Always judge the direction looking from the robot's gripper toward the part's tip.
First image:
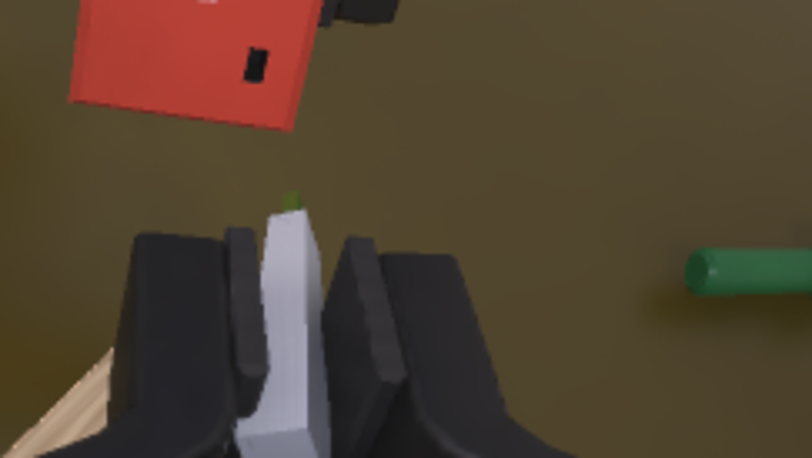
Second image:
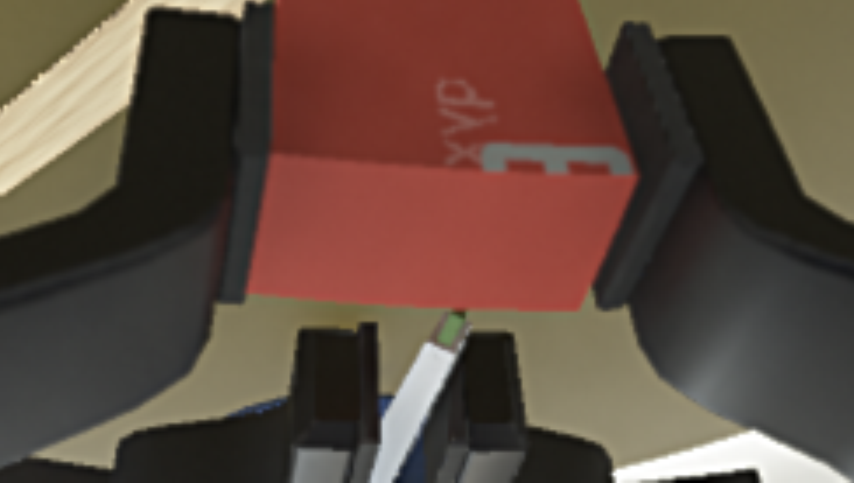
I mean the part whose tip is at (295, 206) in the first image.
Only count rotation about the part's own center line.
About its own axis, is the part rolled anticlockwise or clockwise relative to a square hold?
Anticlockwise
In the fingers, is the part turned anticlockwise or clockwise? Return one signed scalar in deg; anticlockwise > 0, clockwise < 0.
+27
